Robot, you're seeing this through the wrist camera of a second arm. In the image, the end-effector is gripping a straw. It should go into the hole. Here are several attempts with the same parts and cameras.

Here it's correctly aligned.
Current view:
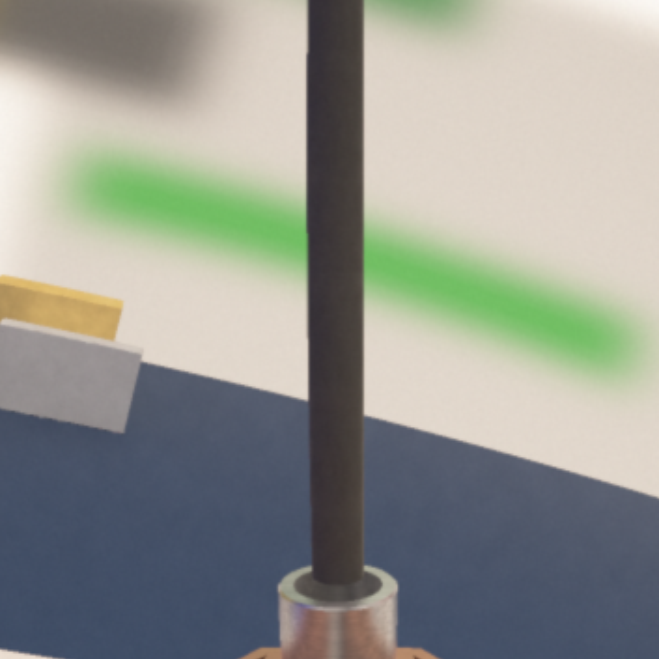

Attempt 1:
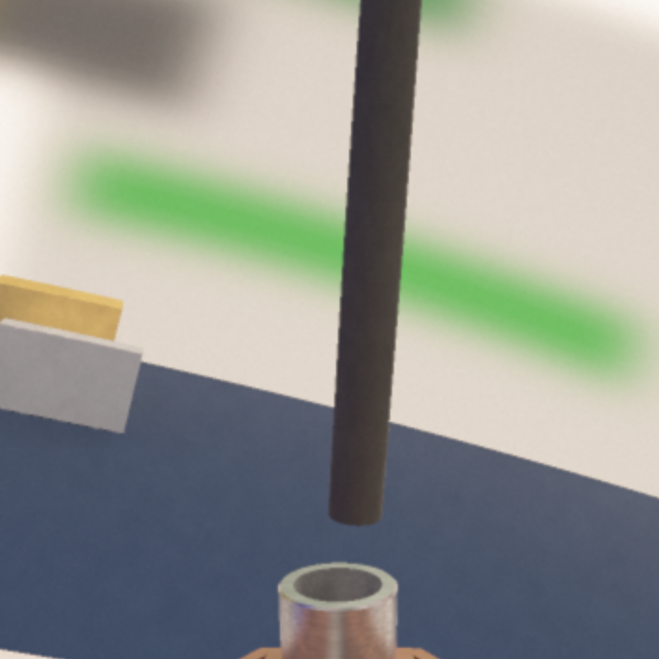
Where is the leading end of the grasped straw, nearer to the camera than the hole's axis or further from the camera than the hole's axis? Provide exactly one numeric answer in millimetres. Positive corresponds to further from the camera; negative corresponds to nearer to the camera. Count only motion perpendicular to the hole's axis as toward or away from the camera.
-1.1
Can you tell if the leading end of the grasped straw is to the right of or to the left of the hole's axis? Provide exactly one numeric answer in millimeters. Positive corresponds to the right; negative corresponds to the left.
2.8
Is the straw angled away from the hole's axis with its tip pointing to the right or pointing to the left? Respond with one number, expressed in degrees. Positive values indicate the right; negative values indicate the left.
-4
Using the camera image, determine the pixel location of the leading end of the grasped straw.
(354, 514)

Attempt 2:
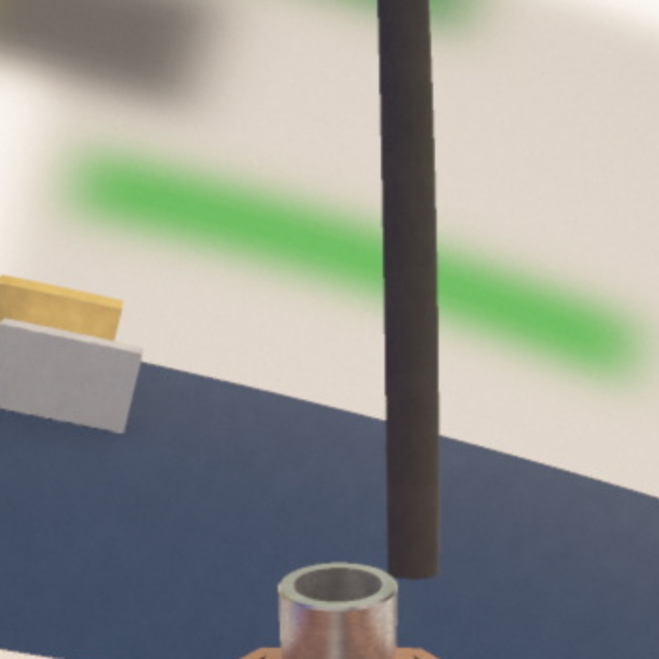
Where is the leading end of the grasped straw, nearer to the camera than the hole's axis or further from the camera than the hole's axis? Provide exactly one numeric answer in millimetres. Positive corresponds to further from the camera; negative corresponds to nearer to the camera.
-0.3
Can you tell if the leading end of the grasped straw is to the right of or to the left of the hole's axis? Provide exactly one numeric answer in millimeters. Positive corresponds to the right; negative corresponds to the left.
12.0
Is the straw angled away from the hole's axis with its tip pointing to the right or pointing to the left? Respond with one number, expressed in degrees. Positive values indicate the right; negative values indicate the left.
1
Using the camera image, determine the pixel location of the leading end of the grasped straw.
(413, 572)

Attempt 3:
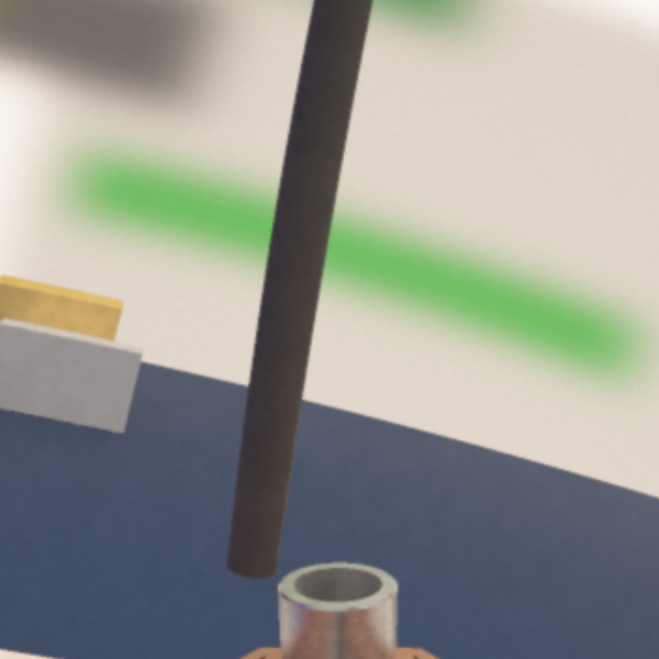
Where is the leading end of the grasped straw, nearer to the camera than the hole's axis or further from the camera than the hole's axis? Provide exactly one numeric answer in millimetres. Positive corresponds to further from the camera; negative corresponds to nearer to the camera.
1.9
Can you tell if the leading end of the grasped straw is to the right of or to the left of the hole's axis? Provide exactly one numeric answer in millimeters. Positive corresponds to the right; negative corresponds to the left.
-13.8
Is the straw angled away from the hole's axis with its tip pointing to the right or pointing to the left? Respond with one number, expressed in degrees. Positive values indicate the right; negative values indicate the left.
-10
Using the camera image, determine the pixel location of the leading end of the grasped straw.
(251, 566)

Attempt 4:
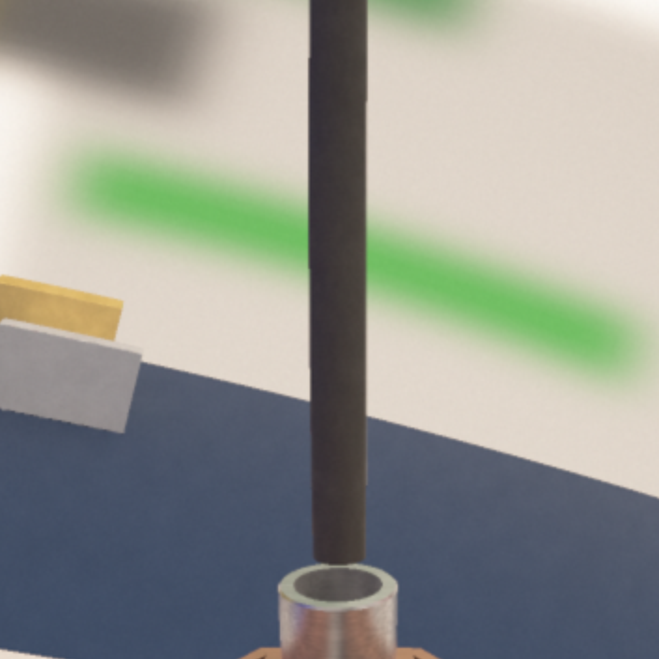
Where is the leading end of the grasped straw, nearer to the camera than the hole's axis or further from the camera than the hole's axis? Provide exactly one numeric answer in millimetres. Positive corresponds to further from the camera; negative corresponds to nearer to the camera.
-2.6
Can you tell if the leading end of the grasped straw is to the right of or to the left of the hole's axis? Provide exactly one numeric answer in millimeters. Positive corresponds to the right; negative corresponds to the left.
0.3
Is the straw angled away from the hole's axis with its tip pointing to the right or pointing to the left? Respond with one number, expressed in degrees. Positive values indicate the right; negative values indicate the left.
0
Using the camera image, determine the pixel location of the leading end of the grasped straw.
(339, 555)

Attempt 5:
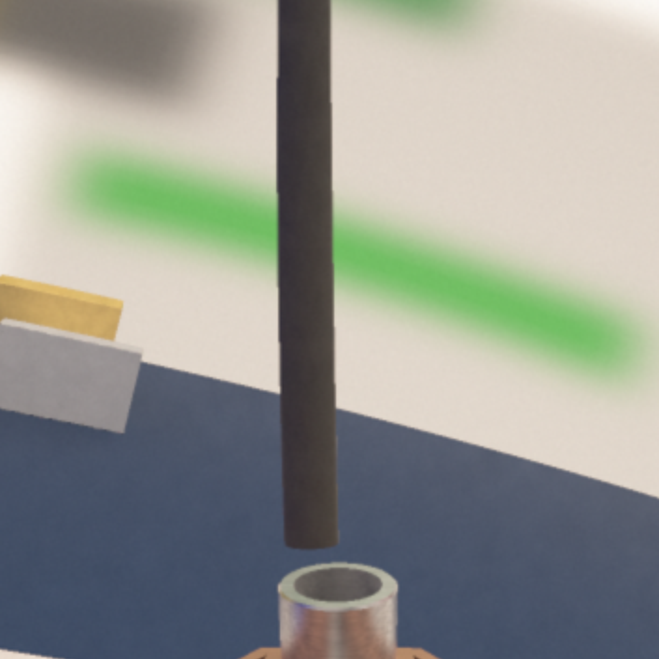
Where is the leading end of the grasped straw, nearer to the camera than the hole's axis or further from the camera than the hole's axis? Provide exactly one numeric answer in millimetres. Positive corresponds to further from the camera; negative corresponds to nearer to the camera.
-3.9
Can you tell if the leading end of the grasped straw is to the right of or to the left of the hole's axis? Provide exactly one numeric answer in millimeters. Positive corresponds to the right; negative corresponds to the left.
-4.0
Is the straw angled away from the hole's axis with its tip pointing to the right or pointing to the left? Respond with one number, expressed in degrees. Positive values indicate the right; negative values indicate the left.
0
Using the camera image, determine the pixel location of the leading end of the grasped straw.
(311, 543)

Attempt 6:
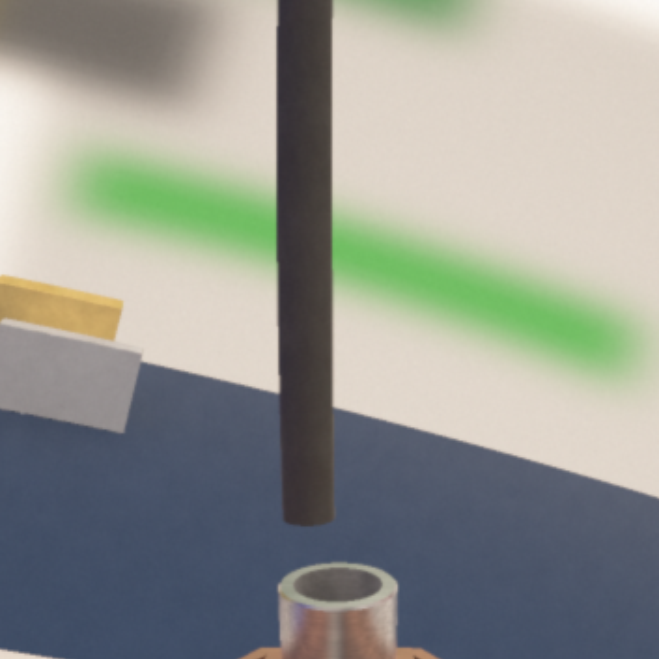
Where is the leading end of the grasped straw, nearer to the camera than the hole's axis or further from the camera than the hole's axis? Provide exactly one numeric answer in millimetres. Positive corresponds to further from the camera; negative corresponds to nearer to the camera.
2.2
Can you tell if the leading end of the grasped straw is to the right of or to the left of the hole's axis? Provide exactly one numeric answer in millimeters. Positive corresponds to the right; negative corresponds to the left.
-4.5
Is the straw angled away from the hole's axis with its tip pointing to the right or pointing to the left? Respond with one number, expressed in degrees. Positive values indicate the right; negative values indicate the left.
0
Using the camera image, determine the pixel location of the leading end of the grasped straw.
(308, 517)

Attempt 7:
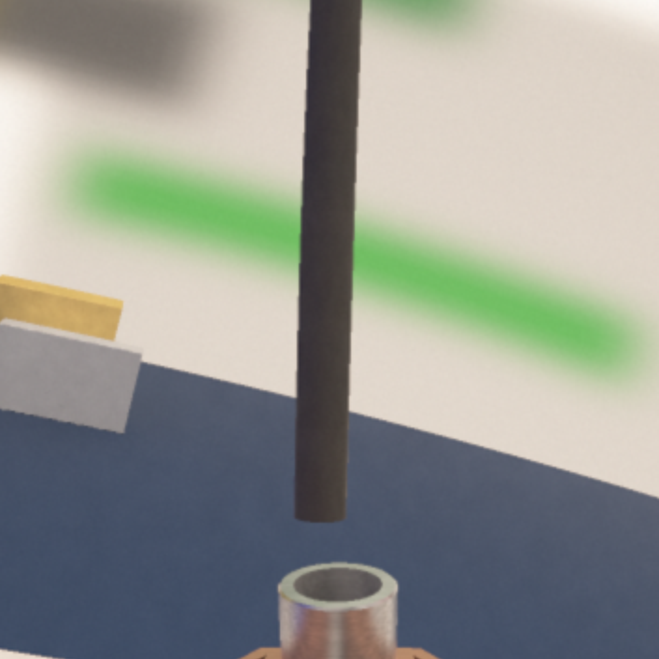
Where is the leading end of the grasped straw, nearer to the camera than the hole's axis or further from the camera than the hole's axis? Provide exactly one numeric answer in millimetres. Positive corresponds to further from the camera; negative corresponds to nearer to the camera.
1.9
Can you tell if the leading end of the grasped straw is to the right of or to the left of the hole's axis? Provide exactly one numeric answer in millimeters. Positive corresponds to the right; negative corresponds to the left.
-2.7
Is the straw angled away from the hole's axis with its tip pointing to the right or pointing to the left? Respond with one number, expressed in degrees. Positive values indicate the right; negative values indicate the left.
-2
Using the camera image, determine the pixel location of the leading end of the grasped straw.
(320, 517)
